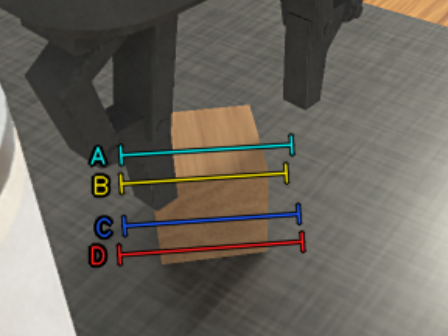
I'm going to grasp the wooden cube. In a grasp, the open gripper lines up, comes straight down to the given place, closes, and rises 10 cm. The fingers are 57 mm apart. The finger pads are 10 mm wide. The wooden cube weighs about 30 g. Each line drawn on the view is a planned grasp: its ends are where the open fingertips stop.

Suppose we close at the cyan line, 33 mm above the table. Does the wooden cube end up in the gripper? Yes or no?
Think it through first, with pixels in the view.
Open fingertips: (121, 155) and (291, 144)
Way in: clear.
The fingers overlap it by 4 mm from their tips.
Width at the pads: 36 mm
Once gripped, the pads press on it head-on.
Weight: about 30 g
Center of mass: (206, 183), 0 mm horizontally from the middle of where it's gripped
The pads can hold that.
Answer: Yes
